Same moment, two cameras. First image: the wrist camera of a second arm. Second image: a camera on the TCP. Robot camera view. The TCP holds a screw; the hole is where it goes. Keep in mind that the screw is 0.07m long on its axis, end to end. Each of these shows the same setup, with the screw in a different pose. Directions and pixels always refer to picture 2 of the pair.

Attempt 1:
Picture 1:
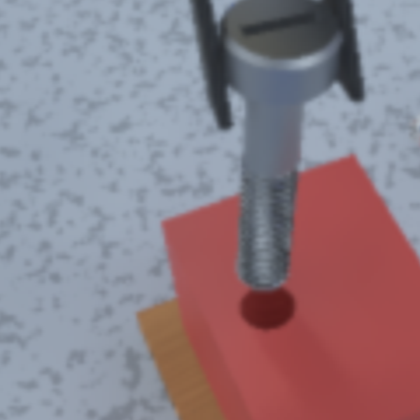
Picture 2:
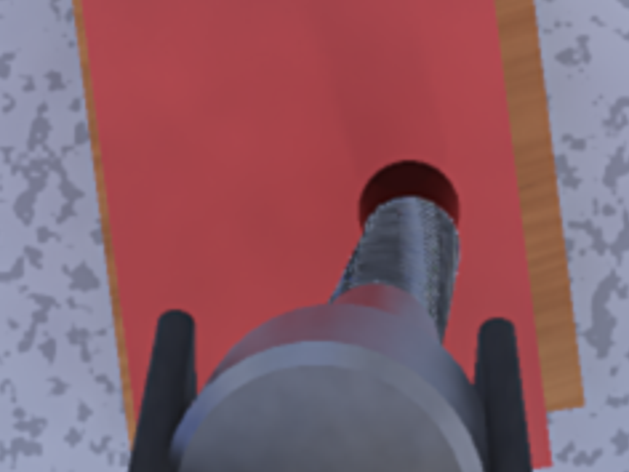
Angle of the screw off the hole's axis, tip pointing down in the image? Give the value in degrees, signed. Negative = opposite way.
0
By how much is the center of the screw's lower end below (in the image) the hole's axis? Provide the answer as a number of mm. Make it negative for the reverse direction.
+1.5
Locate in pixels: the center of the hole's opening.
[409, 211]

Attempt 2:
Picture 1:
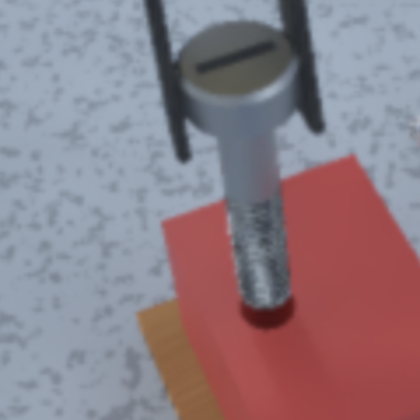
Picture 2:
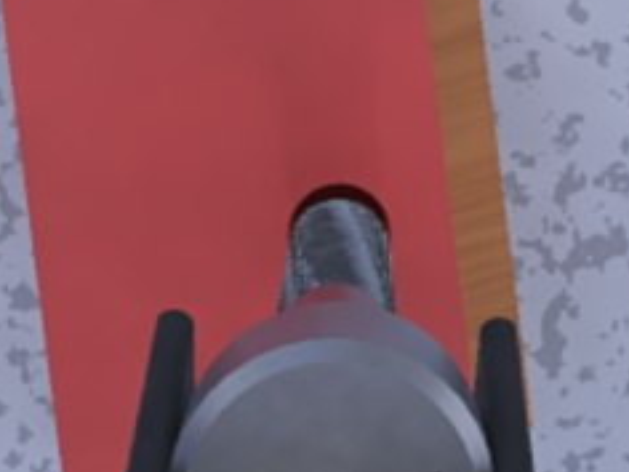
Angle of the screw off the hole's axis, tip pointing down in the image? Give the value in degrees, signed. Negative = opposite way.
0
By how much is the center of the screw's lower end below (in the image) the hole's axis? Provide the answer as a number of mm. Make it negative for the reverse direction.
-0.3
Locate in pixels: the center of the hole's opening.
[339, 235]
